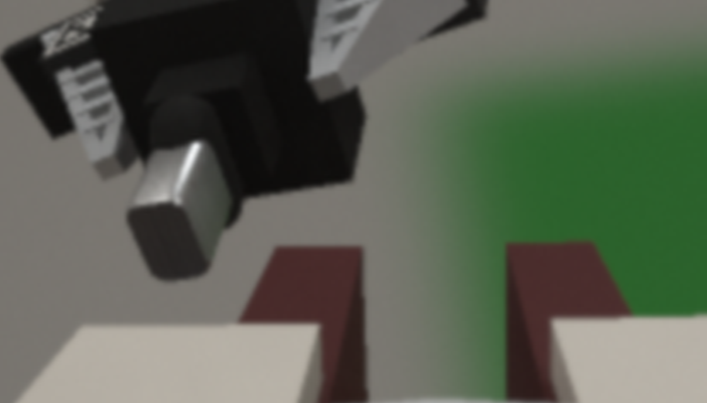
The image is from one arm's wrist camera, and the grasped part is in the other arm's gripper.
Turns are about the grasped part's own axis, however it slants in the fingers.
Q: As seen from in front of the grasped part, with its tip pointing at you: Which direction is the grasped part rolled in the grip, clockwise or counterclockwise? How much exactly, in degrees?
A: clockwise, 10 degrees

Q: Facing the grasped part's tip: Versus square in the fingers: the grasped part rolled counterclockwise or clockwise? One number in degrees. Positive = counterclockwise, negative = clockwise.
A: -10
